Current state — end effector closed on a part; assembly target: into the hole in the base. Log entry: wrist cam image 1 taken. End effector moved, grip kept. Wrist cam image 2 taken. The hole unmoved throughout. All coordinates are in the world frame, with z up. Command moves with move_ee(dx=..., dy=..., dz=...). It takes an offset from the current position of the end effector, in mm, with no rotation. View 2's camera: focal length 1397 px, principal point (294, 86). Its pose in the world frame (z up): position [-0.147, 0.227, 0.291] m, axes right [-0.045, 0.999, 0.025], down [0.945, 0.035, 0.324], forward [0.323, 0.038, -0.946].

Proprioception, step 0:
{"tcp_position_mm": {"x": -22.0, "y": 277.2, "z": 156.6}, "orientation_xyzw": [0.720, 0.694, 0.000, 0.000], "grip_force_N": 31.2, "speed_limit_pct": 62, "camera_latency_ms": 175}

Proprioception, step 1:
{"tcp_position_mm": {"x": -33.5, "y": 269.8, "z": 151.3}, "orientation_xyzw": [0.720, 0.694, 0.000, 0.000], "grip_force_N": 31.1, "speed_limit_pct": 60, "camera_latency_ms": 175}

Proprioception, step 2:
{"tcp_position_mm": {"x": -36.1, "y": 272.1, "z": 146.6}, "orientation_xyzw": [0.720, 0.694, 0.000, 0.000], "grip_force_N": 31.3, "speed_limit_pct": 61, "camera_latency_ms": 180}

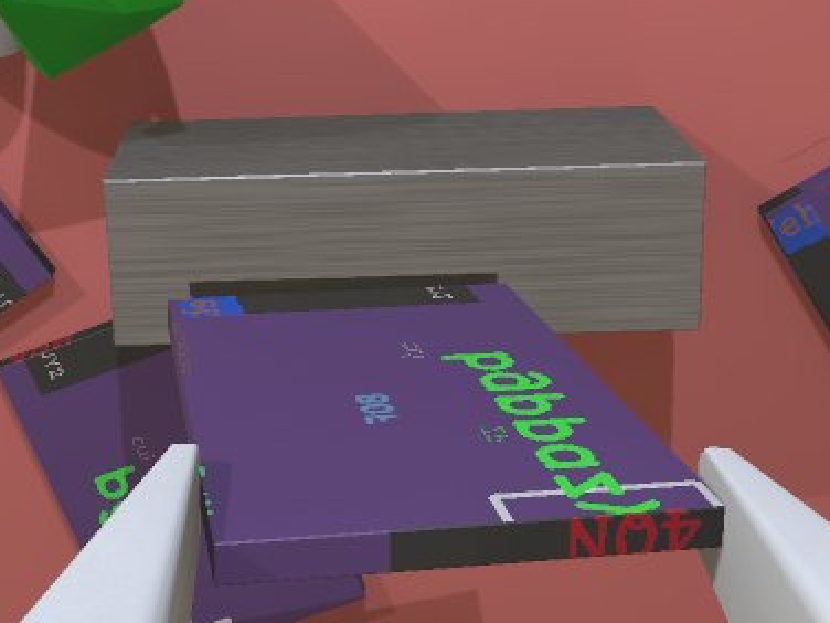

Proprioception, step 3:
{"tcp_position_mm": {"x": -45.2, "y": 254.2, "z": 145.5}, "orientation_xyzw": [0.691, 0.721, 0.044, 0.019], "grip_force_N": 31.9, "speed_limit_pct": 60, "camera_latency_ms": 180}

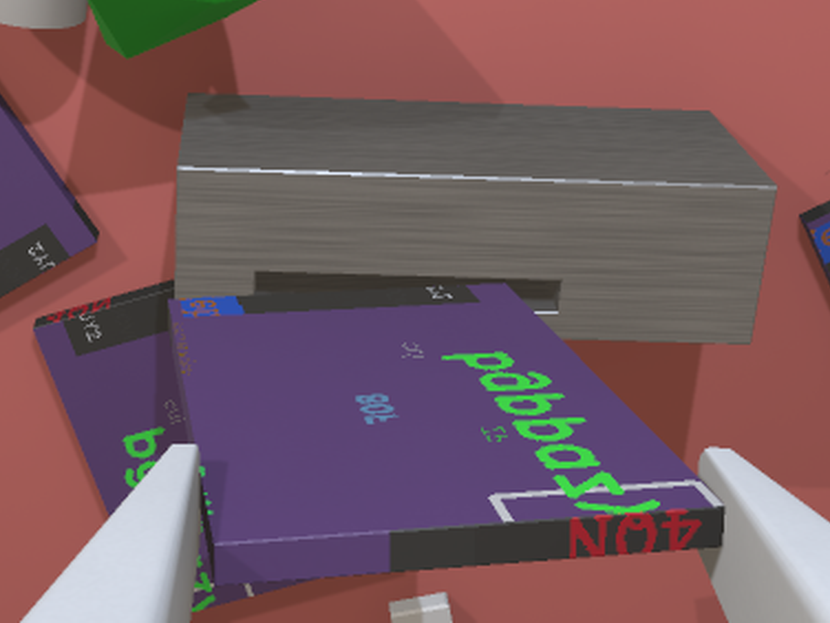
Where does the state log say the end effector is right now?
{"x": -45.2, "y": 254.2, "z": 145.5}
